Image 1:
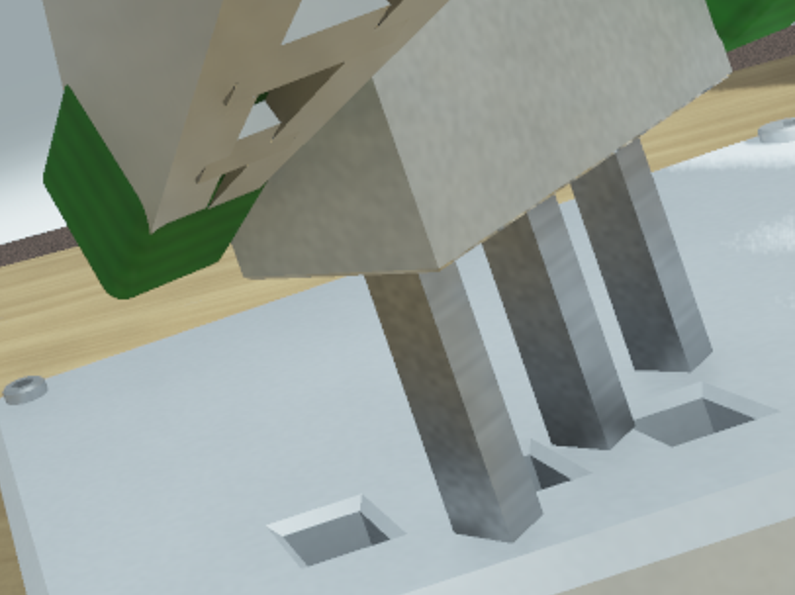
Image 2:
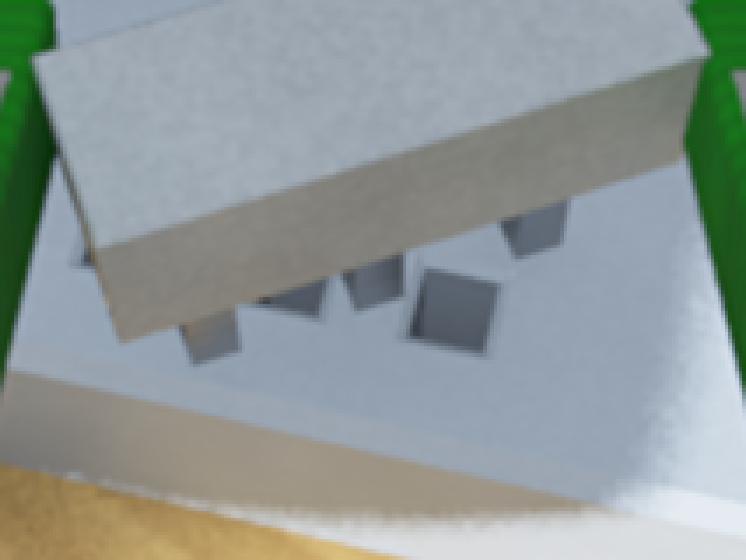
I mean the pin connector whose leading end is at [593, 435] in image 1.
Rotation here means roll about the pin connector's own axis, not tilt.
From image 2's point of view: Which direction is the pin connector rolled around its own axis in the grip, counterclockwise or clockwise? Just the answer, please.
counterclockwise
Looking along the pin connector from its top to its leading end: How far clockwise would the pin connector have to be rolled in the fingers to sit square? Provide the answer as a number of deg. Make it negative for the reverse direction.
20
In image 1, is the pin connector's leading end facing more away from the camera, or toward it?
away
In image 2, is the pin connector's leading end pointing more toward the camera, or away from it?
away
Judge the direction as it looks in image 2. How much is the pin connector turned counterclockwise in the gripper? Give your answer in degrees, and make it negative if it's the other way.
20
